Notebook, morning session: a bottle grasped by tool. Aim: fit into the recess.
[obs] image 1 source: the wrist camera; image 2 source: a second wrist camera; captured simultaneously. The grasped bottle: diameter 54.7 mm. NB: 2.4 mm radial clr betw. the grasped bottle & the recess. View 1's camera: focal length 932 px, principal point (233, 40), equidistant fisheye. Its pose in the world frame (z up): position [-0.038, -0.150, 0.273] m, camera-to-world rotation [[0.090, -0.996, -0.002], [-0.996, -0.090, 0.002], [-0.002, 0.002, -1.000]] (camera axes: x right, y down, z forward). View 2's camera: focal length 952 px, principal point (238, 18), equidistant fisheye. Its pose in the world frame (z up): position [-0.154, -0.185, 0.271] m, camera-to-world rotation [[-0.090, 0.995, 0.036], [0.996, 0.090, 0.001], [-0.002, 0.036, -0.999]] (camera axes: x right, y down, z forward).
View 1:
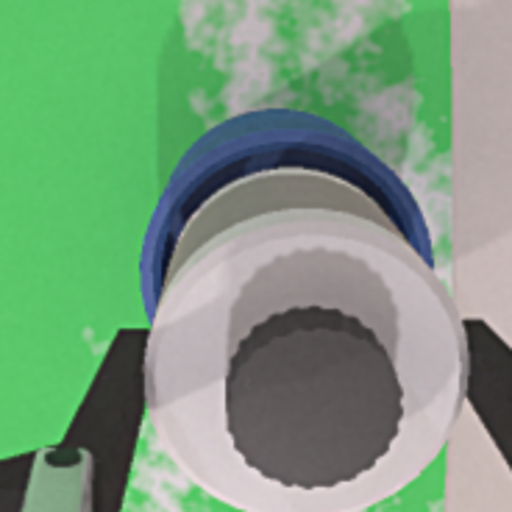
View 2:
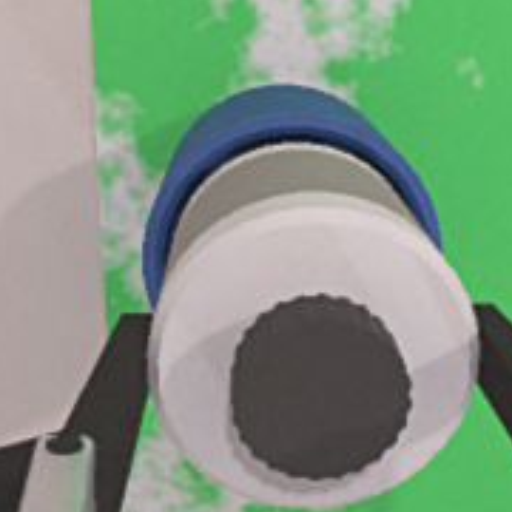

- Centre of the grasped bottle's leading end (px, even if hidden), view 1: (288, 283)
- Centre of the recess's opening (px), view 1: (287, 275)
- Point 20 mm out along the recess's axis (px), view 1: (293, 299)
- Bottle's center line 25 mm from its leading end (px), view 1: (294, 315)
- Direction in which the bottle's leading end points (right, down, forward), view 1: [0.00, 0.00, 1.00]
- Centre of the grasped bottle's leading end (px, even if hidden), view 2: (294, 260)
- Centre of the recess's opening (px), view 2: (293, 262)
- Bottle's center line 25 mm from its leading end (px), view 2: (301, 295)
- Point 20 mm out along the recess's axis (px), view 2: (298, 289)
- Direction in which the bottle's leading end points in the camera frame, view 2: [0.00, -0.04, 1.00]
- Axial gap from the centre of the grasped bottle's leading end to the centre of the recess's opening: 2.5 mm
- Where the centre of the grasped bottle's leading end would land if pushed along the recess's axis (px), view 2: (293, 257)
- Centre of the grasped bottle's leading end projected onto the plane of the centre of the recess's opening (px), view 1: (287, 280)
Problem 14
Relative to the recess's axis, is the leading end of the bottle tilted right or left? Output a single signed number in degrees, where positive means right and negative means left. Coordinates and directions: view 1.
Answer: 0
